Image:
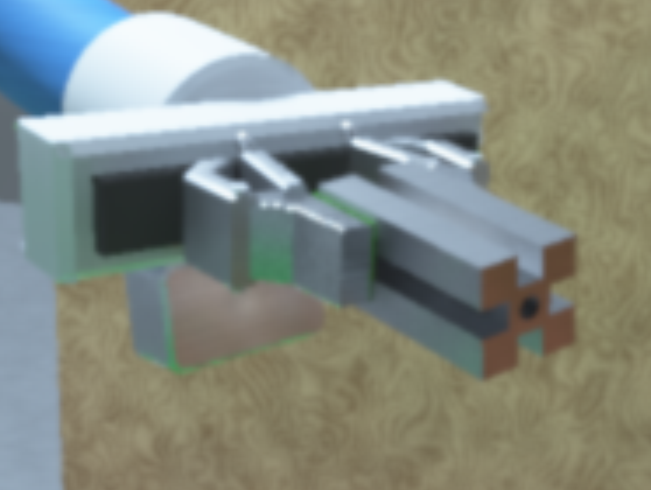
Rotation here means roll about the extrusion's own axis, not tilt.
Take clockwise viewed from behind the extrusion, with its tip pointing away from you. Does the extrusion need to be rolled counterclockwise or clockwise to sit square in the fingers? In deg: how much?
Counterclockwise, 7°
